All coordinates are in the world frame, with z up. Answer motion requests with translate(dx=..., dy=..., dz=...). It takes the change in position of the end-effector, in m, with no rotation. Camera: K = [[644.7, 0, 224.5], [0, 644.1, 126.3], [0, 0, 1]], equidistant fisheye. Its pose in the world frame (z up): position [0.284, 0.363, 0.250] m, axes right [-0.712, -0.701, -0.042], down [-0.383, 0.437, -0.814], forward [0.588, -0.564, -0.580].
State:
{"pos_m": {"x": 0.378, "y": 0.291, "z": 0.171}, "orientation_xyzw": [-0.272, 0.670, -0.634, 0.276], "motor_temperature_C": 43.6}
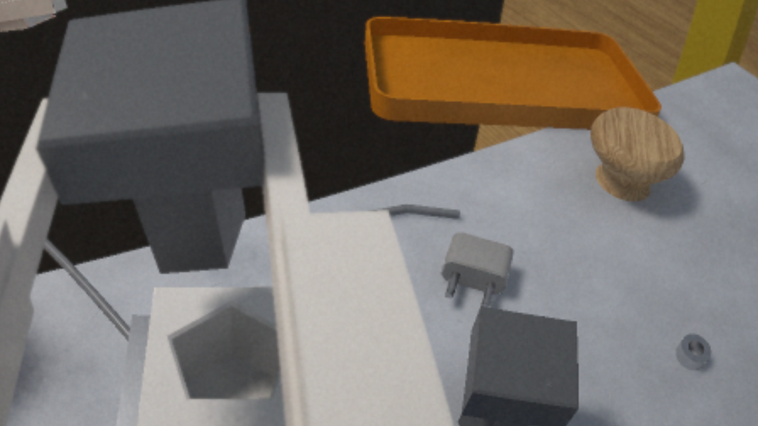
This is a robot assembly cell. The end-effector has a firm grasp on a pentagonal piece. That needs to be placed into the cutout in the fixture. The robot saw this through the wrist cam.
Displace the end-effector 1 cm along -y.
translate(dx=0.000, dy=-0.010, dz=0.000)

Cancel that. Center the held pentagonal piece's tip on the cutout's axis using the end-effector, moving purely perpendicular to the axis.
translate(dx=-0.021, dy=0.009, dz=0.000)
